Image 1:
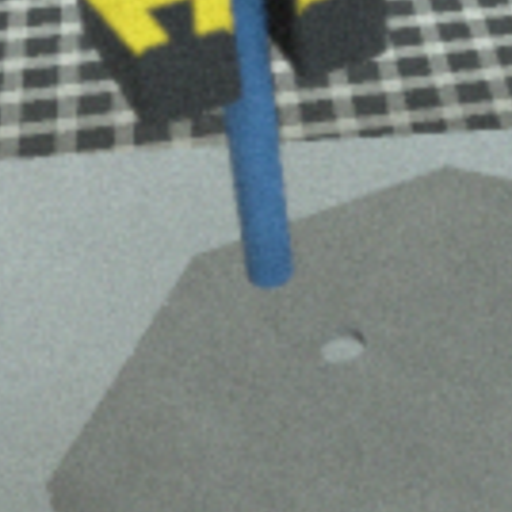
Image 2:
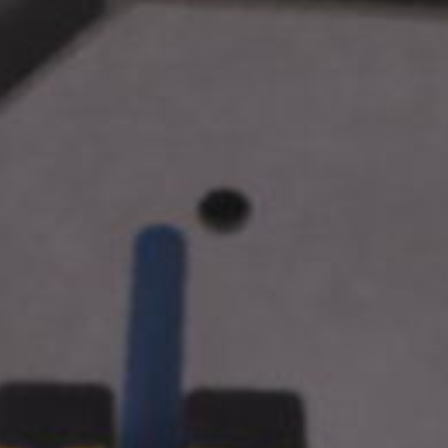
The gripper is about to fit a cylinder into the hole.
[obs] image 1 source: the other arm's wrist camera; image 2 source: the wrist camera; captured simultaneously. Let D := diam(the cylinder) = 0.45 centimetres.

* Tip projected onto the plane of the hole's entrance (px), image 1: [279, 343]
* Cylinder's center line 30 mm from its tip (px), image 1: [239, 33]
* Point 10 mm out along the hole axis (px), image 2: [224, 277]
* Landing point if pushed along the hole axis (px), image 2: [163, 176]
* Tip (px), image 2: [160, 246]
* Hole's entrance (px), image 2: [224, 211]
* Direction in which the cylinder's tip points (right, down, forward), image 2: [0.05, -0.68, 0.73]
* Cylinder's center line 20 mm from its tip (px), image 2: [151, 404]
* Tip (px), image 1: [270, 271]
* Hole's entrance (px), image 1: [341, 344]

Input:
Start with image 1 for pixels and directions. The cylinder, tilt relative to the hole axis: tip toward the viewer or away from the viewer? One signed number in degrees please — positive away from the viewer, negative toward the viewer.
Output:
+2
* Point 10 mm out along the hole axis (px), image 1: [335, 278]

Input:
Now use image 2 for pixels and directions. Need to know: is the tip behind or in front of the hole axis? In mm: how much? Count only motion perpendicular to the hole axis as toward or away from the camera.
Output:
In front, 4 mm
